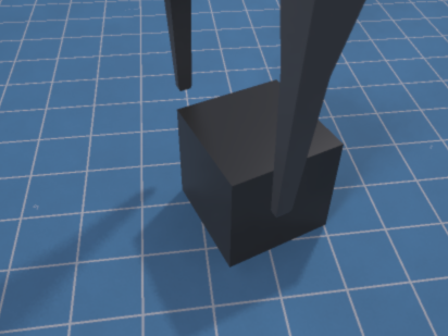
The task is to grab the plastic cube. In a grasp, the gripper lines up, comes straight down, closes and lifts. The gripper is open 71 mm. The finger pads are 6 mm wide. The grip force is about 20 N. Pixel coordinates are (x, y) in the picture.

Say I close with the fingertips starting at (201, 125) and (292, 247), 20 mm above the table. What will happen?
It's held firmly, and lifts cleanly.
